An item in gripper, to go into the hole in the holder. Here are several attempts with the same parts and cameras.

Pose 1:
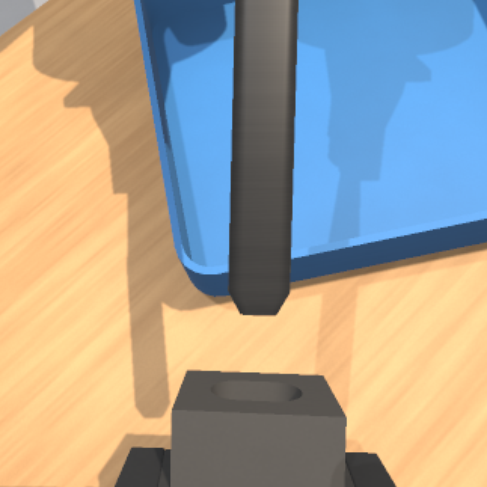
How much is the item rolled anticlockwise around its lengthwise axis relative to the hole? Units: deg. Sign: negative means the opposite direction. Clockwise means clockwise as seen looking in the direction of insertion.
0
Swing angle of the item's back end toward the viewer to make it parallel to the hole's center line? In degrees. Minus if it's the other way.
0
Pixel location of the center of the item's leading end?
(258, 314)
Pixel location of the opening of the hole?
(256, 390)
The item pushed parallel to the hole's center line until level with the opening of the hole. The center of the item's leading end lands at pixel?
(256, 390)

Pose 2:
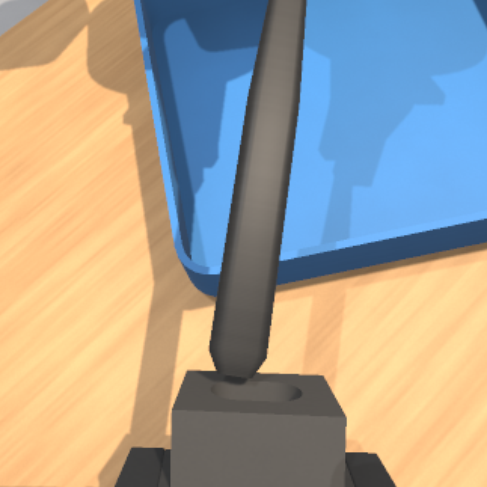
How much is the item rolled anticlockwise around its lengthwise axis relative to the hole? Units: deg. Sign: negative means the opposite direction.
+9
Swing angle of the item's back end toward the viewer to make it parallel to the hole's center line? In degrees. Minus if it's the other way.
+14
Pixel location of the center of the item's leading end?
(234, 375)
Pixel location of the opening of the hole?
(256, 390)
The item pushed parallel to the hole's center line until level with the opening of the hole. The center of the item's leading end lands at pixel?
(234, 385)

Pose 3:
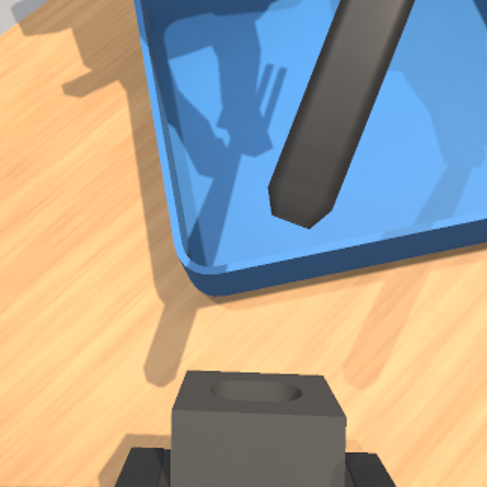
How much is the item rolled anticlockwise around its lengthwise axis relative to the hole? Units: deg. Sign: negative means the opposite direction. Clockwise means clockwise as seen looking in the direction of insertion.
-7
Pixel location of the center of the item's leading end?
(290, 221)
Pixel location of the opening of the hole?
(256, 390)
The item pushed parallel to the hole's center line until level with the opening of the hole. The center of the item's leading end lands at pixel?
(285, 405)

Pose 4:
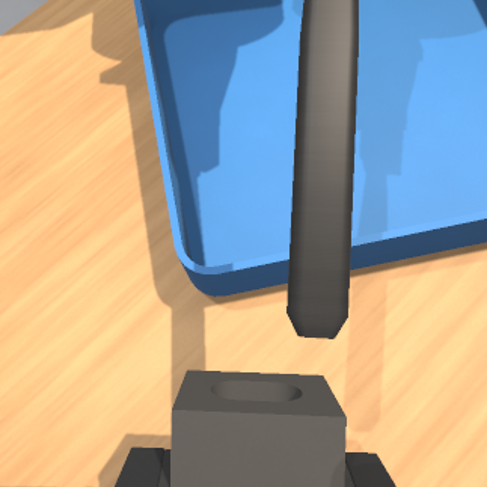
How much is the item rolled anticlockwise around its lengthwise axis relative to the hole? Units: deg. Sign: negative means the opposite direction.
0
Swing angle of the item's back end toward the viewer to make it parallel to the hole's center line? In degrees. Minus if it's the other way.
+6
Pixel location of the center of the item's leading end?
(316, 337)
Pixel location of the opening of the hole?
(256, 390)
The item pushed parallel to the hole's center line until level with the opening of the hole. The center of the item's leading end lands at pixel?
(314, 390)
